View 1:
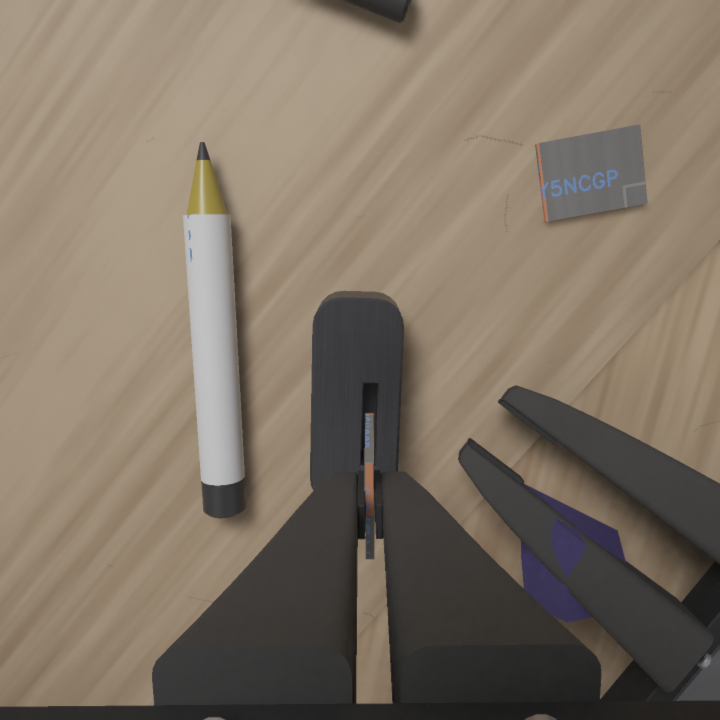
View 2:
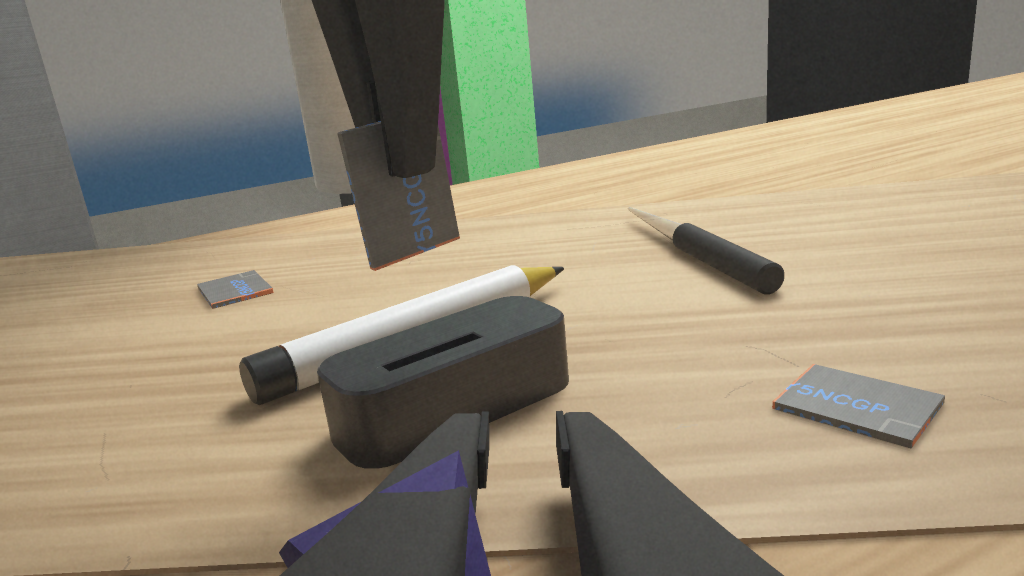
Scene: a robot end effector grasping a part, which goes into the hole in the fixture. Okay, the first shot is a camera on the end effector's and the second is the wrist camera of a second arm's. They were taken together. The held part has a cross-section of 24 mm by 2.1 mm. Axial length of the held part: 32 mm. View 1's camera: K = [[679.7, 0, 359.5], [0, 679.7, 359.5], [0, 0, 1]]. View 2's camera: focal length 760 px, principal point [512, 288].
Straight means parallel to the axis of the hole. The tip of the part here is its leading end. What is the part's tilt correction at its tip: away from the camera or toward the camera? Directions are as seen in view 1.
The tip needs 4° away from the camera.
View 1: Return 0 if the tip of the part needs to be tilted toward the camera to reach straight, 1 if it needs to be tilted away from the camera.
1
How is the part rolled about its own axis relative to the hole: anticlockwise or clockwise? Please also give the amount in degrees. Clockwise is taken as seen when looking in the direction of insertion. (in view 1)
Anticlockwise, 2°
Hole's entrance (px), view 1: [369, 425]
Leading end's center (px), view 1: [370, 455]
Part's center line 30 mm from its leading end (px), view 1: [369, 508]
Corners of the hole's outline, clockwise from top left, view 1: [363, 383], [378, 383], [375, 466], [360, 466]
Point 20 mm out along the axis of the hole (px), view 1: [370, 446]
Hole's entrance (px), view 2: [432, 350]
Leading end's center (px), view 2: [416, 253]
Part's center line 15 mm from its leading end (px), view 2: [403, 193]
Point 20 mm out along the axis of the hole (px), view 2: [422, 275]
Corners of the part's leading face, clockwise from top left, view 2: [370, 269], [455, 237], [460, 238], [374, 271]
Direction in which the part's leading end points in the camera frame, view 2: [0.16, 0.92, 0.37]
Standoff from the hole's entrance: 25.6 mm
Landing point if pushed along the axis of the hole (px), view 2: [431, 351]
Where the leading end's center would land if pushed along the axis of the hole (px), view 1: [369, 427]
